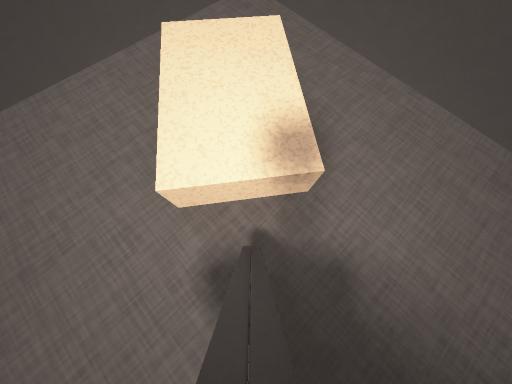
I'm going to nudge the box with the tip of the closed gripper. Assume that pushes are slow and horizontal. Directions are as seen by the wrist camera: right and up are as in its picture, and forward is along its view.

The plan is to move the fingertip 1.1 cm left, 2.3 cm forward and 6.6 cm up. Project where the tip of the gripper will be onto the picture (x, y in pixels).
(239, 165)

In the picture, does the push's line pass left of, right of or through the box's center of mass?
Through it

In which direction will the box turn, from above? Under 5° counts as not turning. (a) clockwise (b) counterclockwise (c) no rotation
c
